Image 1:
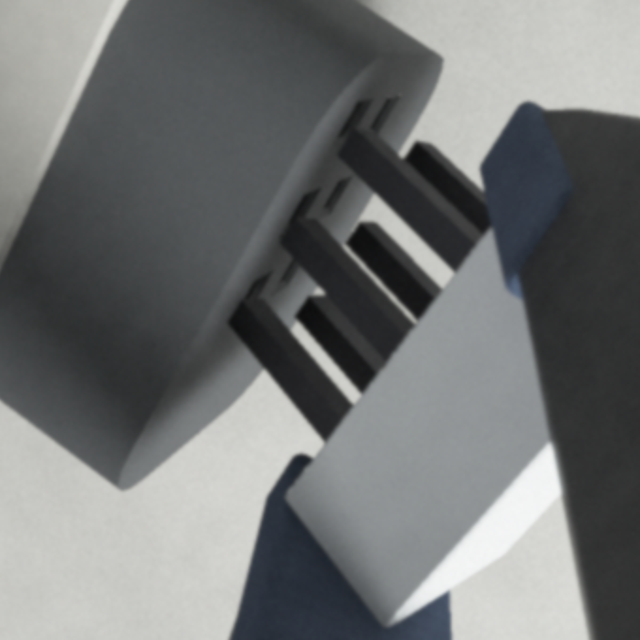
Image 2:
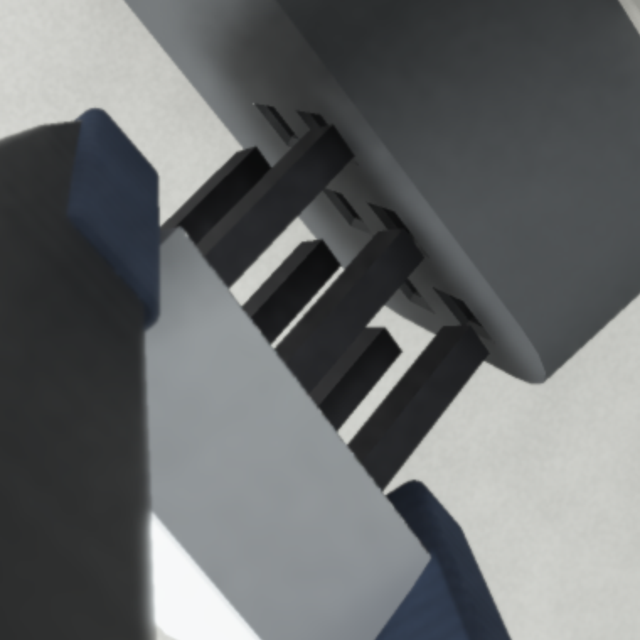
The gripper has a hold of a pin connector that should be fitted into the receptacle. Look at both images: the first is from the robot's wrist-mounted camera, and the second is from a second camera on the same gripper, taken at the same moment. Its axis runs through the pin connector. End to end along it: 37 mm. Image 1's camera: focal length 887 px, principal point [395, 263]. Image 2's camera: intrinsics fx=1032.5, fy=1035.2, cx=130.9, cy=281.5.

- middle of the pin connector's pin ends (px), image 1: [330, 231]
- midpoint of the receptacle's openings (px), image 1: [318, 204]
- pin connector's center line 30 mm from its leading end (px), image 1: [508, 420]
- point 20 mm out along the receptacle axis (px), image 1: [455, 298]
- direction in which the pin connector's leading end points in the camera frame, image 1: [-0.63, -0.66, 0.41]
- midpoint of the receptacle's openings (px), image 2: [370, 219]
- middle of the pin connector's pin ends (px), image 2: [359, 249]
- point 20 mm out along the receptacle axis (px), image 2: [227, 350]
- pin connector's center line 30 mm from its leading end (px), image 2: [164, 468]
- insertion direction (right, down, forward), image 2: [0.74, -0.67, 0.02]
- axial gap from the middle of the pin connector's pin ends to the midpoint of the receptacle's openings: 0.38 cm
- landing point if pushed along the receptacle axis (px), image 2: [387, 223]
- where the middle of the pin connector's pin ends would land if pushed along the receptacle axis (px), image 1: [304, 213]
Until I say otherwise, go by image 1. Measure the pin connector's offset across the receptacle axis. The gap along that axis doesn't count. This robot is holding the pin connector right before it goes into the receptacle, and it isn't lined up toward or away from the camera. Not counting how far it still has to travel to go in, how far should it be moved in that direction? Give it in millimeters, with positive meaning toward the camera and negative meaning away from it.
-3.9 mm
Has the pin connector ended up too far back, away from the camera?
No
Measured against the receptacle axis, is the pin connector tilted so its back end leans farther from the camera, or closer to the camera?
closer
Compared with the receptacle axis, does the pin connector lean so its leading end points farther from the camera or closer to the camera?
farther
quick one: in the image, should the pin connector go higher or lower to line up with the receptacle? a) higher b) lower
a
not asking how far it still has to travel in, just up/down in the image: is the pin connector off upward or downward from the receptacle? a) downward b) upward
a
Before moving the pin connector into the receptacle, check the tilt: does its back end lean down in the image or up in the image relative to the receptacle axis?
down
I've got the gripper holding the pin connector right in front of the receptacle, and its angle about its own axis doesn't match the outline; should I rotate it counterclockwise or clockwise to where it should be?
Rotate it 1.6° clockwise.
